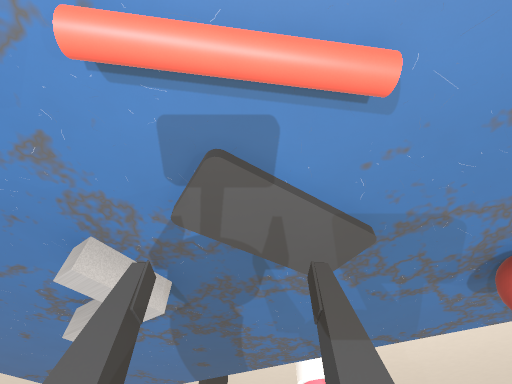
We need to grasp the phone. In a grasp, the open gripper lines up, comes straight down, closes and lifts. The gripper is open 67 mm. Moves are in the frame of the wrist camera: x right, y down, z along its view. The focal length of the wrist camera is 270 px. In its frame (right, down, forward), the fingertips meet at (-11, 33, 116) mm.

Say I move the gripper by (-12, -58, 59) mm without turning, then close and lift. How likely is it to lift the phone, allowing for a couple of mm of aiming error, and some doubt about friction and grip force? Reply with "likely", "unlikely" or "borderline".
unlikely
